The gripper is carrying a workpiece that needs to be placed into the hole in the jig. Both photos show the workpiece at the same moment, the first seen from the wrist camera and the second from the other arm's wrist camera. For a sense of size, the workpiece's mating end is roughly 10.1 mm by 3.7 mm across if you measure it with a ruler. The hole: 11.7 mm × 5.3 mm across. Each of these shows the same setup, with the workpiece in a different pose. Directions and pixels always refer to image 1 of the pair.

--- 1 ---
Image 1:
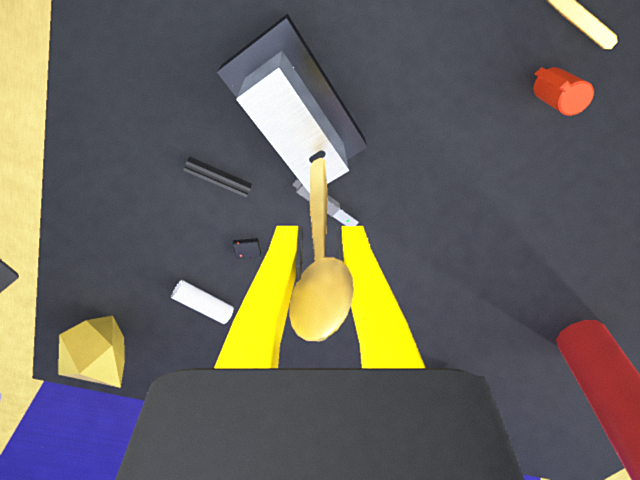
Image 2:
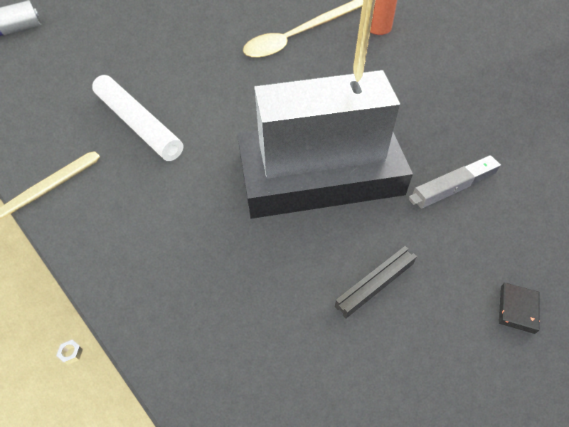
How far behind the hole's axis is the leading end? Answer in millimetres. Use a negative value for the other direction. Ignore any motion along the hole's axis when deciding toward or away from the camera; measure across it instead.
-0.1
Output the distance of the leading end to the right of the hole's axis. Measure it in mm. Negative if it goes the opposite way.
0.2
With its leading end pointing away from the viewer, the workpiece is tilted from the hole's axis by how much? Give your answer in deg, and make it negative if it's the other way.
-1
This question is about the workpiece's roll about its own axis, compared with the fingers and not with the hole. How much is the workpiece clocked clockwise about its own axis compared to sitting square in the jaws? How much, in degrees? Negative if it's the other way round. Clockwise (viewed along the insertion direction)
-29
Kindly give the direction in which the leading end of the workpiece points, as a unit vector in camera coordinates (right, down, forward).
[-0.01, -0.61, 0.80]

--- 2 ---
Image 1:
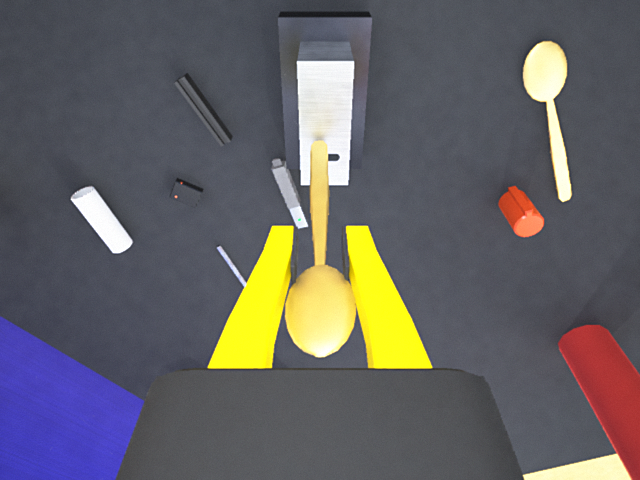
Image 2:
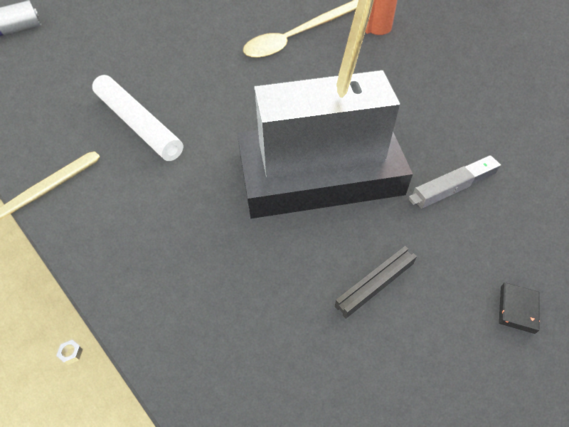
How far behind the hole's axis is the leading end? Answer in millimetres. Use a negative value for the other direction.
-11.1
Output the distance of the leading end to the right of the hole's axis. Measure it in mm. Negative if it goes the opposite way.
-6.6
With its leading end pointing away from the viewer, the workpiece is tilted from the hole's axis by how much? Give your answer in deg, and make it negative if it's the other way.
-9
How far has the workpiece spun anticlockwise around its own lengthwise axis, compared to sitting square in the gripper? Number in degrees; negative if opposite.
6
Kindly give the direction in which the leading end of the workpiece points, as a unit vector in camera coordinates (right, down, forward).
[-0.01, -0.73, 0.68]

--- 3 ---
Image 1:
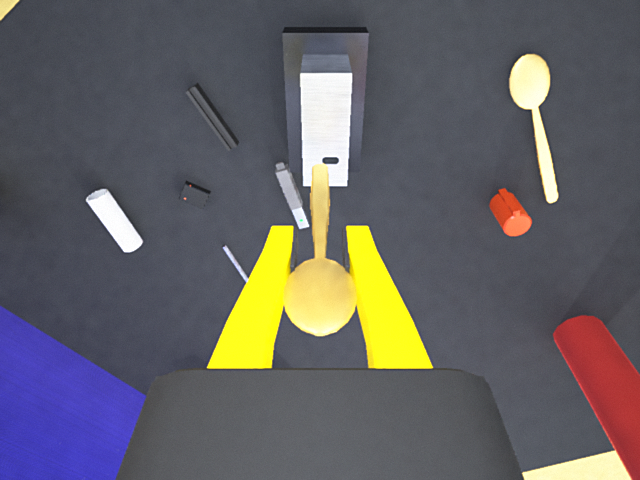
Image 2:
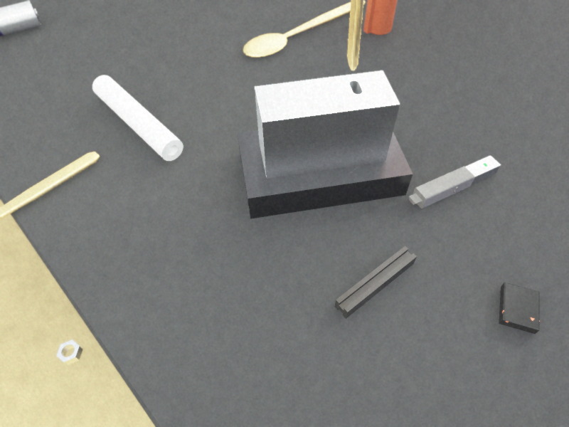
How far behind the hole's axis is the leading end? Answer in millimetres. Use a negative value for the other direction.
-6.4
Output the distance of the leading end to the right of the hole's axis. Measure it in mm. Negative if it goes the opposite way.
-6.6
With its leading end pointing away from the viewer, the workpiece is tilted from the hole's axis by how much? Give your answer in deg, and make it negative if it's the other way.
2
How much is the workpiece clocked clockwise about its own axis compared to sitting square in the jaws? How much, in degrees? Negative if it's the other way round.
0
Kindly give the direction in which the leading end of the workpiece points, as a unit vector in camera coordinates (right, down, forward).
[0.00, -0.57, 0.82]

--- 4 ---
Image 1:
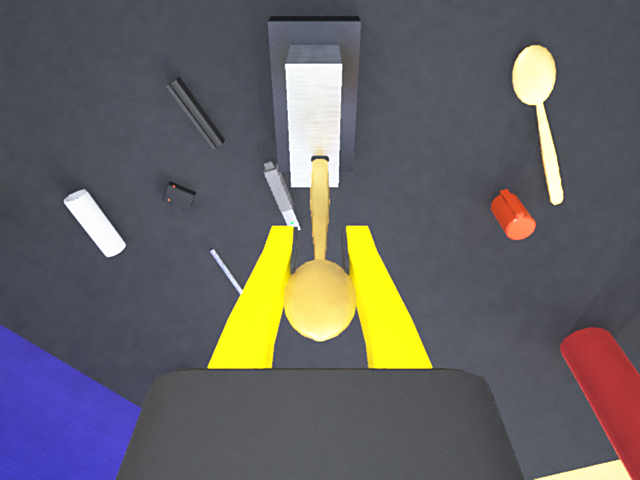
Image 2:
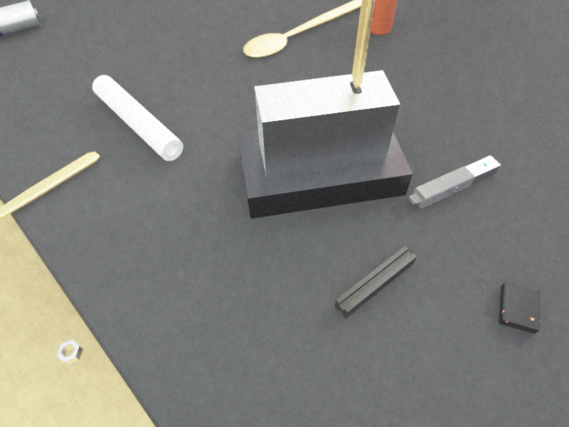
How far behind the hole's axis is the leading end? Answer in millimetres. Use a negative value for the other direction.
0.0
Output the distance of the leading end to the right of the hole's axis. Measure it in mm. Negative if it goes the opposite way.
0.0
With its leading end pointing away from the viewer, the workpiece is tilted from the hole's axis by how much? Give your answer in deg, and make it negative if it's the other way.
0
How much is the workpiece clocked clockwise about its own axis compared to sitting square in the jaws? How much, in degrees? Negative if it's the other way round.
0
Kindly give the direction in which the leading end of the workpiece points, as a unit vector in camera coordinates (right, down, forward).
[0.00, -0.61, 0.79]

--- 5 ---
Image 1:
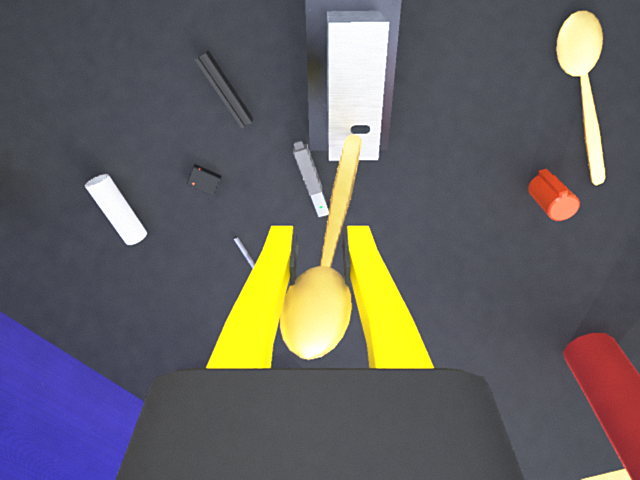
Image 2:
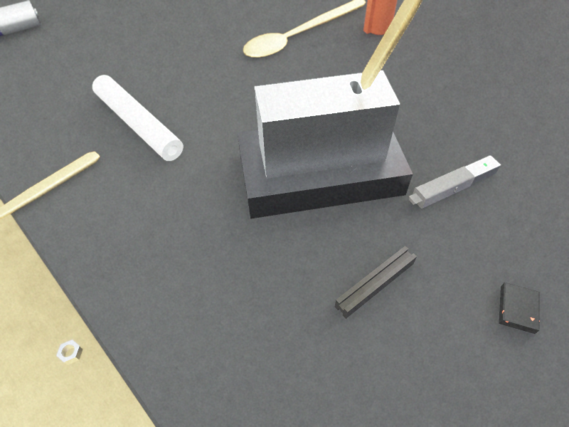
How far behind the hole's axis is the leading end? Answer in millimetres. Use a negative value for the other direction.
1.7
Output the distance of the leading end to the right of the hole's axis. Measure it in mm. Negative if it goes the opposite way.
-4.1
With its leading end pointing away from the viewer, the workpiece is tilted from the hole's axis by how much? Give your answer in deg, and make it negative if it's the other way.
-12
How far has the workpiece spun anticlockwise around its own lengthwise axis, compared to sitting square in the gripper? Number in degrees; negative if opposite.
1
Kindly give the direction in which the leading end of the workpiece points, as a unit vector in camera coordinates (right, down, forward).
[0.19, -0.76, 0.62]
